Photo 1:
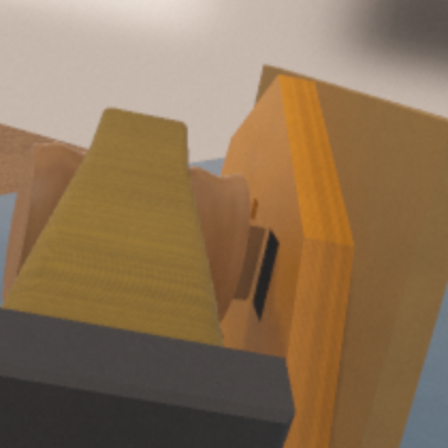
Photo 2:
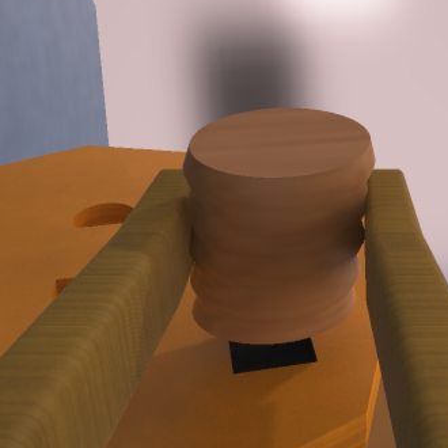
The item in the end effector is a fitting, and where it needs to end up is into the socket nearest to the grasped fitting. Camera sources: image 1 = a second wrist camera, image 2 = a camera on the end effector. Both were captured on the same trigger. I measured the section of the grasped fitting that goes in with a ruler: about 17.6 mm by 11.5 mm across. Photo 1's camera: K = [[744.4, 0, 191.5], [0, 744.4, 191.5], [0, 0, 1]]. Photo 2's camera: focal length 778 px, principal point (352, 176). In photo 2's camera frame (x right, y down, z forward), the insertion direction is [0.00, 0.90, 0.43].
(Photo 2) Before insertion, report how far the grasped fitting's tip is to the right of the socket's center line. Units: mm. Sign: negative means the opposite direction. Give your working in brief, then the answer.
Tip at (275, 320), socket at (272, 350)
Gap along the axis ≈ 3.7 mm
Pushed straight in, it lands at (275, 333)
Its miss has a component of 4.5 px to the right
Scale that way ≈ 4.32 px/mm
Offset = 4.5 / 4.32 = 1.0 mm
Answer: 1.0

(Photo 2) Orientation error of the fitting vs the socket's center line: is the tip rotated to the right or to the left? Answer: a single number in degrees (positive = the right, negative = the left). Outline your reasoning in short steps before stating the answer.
Tip at (275, 320)
50 mm back along its center line: (281, 154)
If it were straight, that would be at (265, 121)
The difference has a component of 13.7 px to the right
At about 5.02 px/mm, that's 13.7 / 5.02 = 2.7 mm
Its tail end leans asin(2.7 / 50) = 3° that way, so its tip points to the left
Answer: -3

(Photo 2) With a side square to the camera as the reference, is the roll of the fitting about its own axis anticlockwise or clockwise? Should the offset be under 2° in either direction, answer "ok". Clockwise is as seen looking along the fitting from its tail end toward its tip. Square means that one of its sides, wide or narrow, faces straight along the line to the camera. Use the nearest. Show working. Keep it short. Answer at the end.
Across its tip, its midline runs from (239, 325) to (310, 316)
Square to the camera, that would run from (239, 319) to (310, 321)
So it's rolled about 11° anticlockwise
Answer: anticlockwise

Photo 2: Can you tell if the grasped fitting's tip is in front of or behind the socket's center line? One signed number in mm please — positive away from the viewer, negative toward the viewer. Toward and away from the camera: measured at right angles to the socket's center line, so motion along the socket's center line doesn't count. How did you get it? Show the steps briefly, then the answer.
Photo 2: tip at (275, 320), socket at (272, 350)
Photo 1: tip at (247, 256), socket at (265, 274)
Let g be the gap along the axis, d the offset away from photo 2's camera, and s the offset to the right in photo 2
s ≈ 1.0 mm
In photo 2 it looks 6.7 mm out along the axis: 0.79 g + 0.61 d = 6.7
In photo 1 it looks 4.7 mm out along the axis: 0.98 g + 0.19 d - 0.08 s = 4.7
Solving: g = 3.7 mm, d = 6.2 mm
Answer: 6.2

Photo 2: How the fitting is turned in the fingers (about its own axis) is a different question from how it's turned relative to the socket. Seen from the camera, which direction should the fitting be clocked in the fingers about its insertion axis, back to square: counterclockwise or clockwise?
clockwise

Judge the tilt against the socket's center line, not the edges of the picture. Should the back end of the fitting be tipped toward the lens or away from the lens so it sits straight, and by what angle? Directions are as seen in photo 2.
Away from the lens, 15°
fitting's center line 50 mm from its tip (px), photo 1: (34, 228)
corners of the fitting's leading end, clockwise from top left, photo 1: (247, 216), (266, 229), (248, 298), (230, 281)
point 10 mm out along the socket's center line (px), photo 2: (270, 313)
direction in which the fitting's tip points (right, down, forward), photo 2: [-0.09, 0.76, 0.64]
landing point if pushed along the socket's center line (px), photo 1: (263, 259)

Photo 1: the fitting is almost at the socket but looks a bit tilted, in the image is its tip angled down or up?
its tip is angled up.

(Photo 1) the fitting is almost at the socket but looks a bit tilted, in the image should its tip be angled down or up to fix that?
its tip should be angled down.

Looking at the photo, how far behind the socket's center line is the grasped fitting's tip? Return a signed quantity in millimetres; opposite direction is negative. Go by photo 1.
5.3

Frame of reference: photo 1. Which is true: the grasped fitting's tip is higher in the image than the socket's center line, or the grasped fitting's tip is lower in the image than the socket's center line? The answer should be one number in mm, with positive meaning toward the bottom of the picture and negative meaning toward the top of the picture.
-3.3

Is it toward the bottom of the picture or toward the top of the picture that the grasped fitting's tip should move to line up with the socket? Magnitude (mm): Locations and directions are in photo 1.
down, 3.3 mm
